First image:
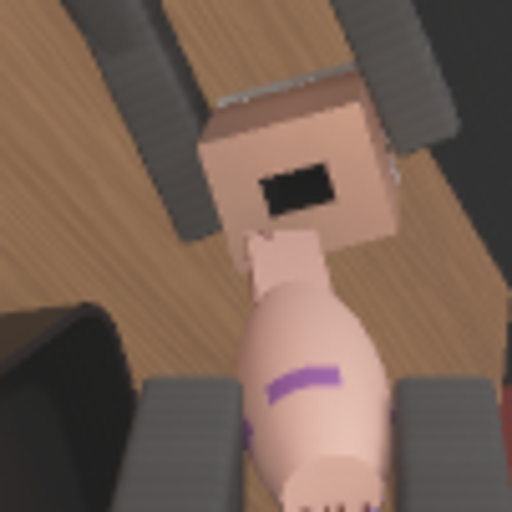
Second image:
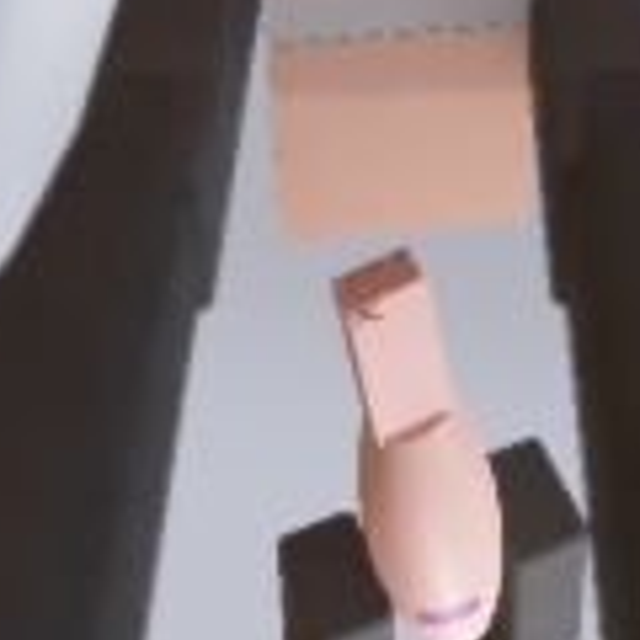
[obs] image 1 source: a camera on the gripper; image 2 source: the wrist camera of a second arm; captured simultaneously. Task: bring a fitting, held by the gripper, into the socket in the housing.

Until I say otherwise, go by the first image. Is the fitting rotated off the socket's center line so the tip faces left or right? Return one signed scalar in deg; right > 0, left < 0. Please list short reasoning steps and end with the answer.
Tip at [281, 247]
50 mm back along its center line: [329, 477]
If it were straight, that would be at [232, 451]
The difference has a component of 100.6 px right
At about 12.25 px/mm, that's 100.6 / 12.25 = 8.2 mm
Its rear end leans asin(8.2 / 50) = 9° that way, so its tip points left
Answer: -9
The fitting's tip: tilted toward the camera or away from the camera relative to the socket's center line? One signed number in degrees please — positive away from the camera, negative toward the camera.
-1
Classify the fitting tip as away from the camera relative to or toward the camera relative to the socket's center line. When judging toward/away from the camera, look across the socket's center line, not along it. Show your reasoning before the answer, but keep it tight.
The first image: tip at [281, 247], socket at [297, 190]
The second image: tip at [378, 278], socket at [393, 160]
Let g be the gap along the axis, d the offset away from the first image's camera, and s the offset to the right in the first image
s ≈ -0.3 mm
In the first image it looks 6.7 mm out along the axis: 0.3 g + 0.95 d = 6.7
In the second image it looks 10.2 mm out along the axis: 0.77 g - 0.53 d - 0.37 s = 10.2
Solving: g = 14.8 mm, d = 2.4 mm
Answer: away
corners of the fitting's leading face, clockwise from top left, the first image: [246, 231], [315, 228], [315, 264], [247, 267]
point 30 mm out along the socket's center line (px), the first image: [277, 276]
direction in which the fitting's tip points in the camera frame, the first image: [-0.13, -0.35, 0.93]
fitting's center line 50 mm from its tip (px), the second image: [449, 599]
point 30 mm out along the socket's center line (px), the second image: [399, 417]
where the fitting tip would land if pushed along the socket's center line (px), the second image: [374, 147]
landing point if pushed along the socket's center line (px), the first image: [290, 207]
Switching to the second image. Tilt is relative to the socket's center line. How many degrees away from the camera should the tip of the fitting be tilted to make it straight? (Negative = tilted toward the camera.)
6°
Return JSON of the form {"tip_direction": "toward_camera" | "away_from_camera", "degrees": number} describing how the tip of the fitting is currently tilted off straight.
{"tip_direction": "toward_camera", "degrees": 6}
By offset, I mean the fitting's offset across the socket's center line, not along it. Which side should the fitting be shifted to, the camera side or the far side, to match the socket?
The camera side, 1.8 mm.
